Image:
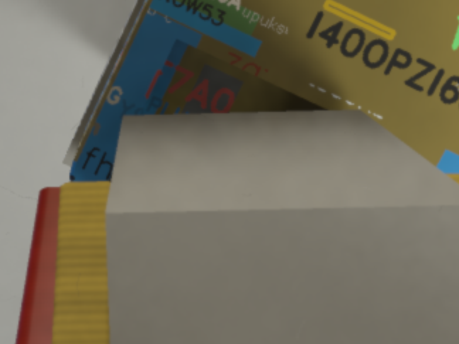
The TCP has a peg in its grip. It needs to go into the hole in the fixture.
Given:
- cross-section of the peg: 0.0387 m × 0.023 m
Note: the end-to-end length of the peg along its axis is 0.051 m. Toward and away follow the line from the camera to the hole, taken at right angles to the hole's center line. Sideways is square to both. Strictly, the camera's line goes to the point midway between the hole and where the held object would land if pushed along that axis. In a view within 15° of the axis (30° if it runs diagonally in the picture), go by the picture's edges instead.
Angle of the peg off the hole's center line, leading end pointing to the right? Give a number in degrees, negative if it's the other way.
0

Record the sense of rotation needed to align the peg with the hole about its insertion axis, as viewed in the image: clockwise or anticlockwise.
clockwise

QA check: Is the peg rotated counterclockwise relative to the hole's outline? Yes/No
Yes

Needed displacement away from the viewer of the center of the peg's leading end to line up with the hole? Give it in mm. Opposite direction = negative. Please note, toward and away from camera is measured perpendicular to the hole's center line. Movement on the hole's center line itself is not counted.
-1.0

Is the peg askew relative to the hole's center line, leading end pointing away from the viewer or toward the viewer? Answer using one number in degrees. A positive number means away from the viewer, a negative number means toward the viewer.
0
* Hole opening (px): (256, 164)
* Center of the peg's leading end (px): (241, 180)
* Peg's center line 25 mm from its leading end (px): (261, 230)
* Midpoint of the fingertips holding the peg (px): (261, 201)
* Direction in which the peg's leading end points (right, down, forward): [0.02, -0.17, 0.98]
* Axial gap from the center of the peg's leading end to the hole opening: 1.9 mm
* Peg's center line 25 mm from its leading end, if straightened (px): (261, 231)
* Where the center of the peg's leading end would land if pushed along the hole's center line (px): (240, 177)
